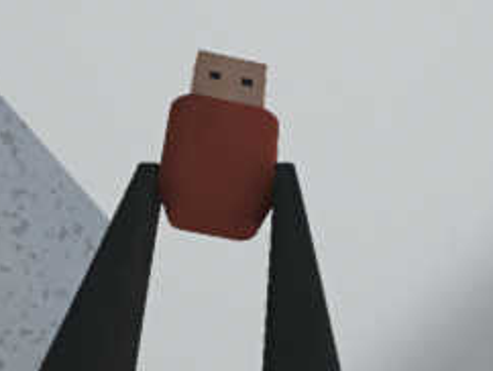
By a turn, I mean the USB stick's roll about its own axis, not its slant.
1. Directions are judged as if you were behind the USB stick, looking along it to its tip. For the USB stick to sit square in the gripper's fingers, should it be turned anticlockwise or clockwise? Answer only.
anticlockwise
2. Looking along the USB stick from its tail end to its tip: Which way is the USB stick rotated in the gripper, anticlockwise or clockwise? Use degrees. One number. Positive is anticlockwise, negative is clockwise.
-16.3
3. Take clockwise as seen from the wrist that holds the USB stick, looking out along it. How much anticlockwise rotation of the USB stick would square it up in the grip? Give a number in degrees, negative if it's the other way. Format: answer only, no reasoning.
16.3
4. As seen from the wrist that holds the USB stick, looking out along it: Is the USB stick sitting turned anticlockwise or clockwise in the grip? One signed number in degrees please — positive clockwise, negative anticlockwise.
16.3
